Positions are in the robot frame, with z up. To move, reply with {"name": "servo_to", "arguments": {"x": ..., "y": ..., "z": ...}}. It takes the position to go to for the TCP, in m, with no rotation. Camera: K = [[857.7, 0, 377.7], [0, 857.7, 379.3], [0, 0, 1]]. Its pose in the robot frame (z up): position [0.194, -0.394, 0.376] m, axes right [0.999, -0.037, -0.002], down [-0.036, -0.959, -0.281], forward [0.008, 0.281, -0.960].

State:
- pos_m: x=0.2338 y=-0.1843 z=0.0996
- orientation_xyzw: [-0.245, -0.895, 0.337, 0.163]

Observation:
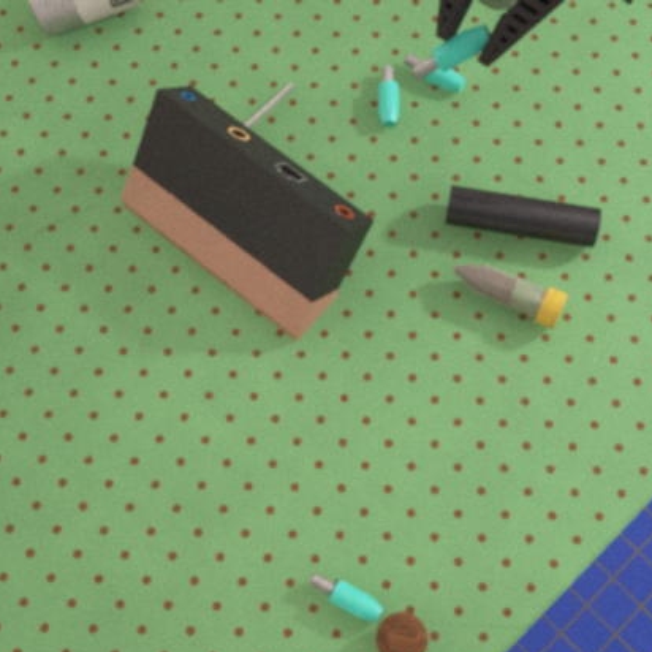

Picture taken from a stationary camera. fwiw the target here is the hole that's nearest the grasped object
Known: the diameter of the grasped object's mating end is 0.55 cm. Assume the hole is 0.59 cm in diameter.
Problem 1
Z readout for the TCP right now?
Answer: 0.0996
